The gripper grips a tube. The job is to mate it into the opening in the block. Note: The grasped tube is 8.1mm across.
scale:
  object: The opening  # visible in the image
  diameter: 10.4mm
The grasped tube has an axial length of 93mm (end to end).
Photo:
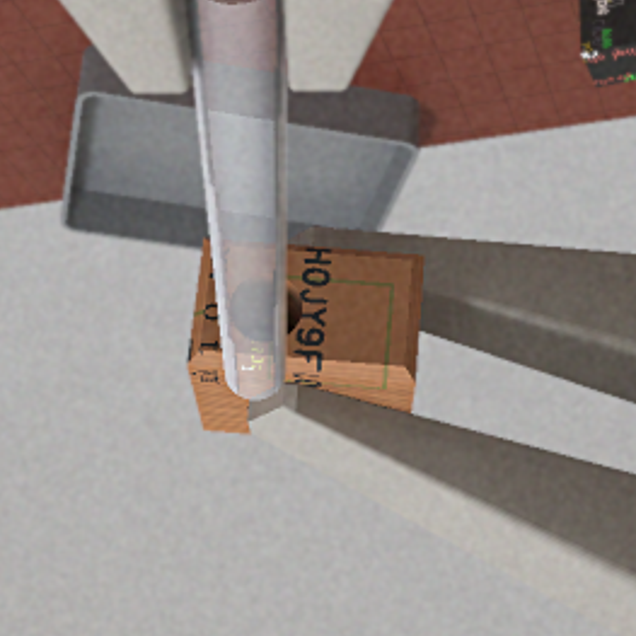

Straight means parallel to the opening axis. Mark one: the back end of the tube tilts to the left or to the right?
right
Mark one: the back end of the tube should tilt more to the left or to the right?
left
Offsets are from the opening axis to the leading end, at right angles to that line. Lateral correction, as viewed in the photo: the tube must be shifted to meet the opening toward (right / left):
Right
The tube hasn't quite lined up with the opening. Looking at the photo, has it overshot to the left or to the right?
It has overshot to the left.
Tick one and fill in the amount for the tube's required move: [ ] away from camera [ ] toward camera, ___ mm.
Away from camera, 13 mm
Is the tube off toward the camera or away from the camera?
toward the camera
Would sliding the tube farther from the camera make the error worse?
No
